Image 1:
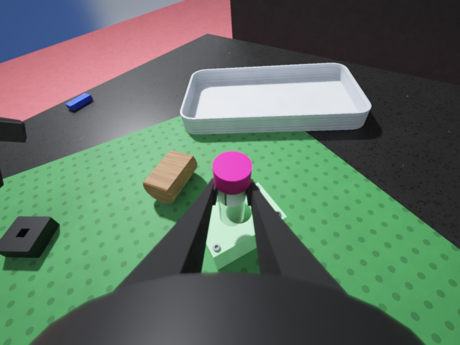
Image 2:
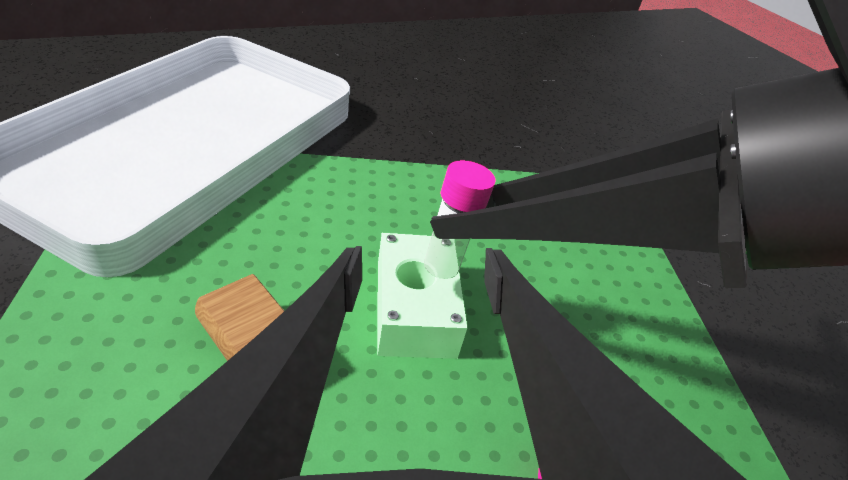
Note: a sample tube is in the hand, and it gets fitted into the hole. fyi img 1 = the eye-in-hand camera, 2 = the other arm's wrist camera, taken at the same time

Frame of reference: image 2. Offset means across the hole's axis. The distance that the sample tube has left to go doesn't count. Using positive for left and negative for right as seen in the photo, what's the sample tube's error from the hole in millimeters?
-12.2 mm
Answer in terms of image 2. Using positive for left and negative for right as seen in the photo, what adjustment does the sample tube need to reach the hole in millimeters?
+12.2 mm
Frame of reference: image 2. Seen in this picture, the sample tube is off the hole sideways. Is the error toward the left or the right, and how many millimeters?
Toward the right, 12.2 mm
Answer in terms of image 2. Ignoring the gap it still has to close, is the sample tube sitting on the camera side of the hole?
Yes
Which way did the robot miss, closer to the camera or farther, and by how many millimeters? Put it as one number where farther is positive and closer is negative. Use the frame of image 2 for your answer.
-9.2 mm
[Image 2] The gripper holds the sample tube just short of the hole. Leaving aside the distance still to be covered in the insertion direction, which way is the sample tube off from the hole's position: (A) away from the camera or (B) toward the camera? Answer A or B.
B
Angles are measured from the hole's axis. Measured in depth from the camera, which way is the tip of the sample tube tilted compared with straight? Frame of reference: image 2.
Toward the camera
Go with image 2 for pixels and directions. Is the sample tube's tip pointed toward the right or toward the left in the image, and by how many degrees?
Toward the left, 3.7°
